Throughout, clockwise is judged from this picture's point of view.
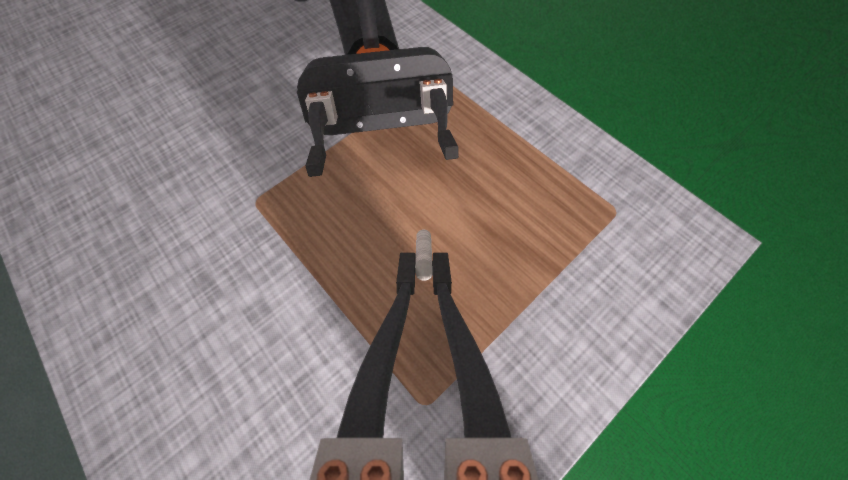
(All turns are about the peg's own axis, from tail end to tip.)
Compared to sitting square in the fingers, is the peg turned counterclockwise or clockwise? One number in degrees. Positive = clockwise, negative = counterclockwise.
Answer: -4.0
